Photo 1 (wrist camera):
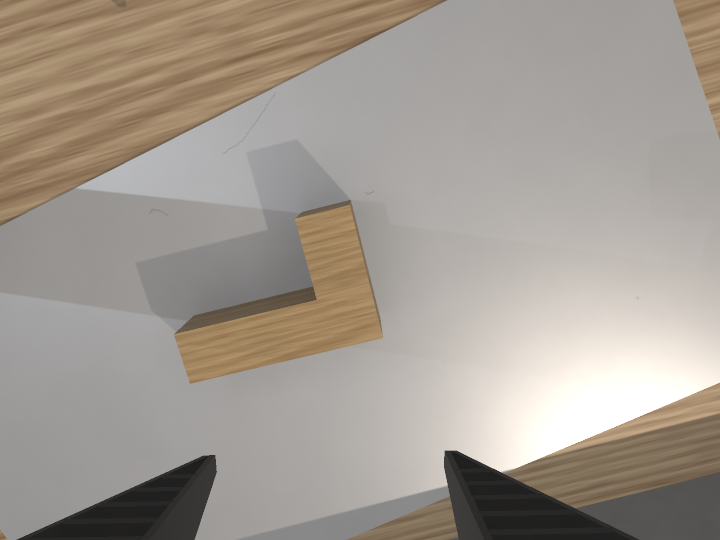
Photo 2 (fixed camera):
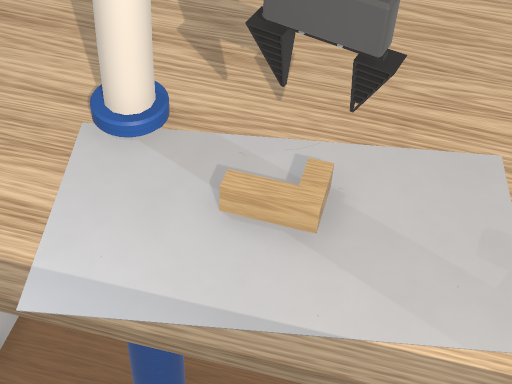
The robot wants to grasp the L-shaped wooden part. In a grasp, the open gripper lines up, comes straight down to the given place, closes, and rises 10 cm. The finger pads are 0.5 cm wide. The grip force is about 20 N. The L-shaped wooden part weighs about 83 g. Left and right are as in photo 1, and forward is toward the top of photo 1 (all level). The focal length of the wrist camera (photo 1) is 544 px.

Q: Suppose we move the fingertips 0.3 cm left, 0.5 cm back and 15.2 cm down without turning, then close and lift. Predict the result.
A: A finger hits the L-shaped wooden part on the way in.

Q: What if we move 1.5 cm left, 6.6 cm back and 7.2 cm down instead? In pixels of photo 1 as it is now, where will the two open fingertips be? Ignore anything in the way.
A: (232, 512) and (379, 509)

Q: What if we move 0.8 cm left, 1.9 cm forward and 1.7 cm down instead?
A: (199, 375) and (409, 371)

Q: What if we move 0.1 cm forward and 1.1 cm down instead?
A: (225, 441) and (438, 437)

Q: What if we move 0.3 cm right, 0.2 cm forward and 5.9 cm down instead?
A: (264, 375) and (429, 371)

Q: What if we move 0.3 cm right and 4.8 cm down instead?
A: (257, 390) and (431, 387)

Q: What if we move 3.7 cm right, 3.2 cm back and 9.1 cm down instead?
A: (352, 417) and (492, 414)

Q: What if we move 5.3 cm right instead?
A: (409, 463) and (637, 459)

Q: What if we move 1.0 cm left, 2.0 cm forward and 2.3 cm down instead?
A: (200, 364) and (403, 360)
